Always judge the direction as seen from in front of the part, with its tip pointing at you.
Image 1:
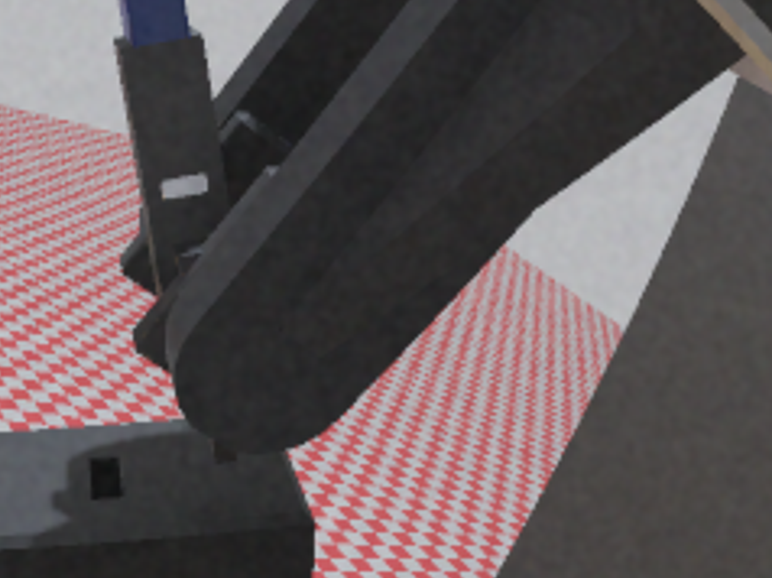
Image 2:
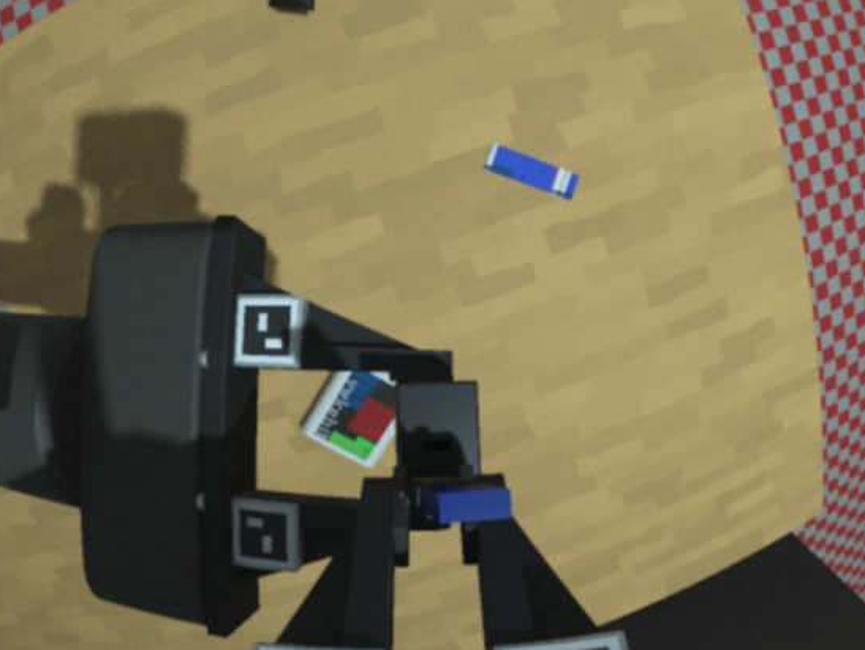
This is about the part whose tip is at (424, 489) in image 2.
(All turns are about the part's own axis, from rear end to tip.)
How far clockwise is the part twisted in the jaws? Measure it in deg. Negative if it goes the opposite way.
1
